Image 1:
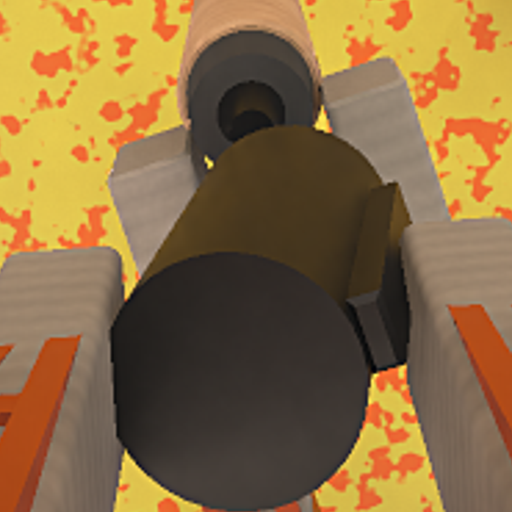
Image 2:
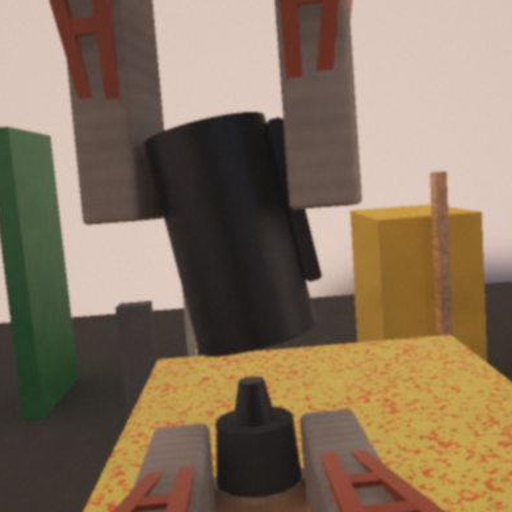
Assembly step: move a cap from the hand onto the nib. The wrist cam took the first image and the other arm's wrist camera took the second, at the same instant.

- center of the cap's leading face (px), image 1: [294, 221]
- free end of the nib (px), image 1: [252, 130]
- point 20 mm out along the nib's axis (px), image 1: [254, 191]
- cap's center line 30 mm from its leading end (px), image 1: [240, 365]
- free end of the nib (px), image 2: [251, 379]
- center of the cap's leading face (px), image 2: [258, 337]
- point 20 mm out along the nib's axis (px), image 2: [241, 260]
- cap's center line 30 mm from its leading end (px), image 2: [209, 147]
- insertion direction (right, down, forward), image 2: [0.08, 0.99, 0.08]
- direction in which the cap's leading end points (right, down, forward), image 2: [0.24, 0.97, 0.05]
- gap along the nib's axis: 9 mm
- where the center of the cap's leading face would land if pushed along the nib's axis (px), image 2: [262, 392]
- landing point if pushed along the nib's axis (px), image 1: [290, 193]

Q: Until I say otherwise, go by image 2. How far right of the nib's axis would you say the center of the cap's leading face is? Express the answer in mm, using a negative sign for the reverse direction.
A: +2

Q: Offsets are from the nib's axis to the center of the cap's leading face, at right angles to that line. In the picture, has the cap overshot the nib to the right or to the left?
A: It has overshot to the right.

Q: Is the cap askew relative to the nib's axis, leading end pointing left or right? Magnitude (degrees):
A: right, 9.7 degrees

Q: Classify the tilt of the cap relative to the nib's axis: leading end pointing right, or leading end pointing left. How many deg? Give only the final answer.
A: right, 9.7 degrees

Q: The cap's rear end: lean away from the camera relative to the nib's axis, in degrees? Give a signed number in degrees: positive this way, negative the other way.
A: +2.0

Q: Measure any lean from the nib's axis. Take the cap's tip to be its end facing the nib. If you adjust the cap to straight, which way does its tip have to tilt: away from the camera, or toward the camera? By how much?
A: Away from the camera, 2.0 degrees

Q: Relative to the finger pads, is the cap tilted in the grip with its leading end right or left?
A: right

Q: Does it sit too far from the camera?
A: No.

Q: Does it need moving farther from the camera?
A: Yes.

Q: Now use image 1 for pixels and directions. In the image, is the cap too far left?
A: No

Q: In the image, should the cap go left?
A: Yes

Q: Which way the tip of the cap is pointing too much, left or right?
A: It points too much to the right.

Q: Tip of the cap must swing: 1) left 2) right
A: 1
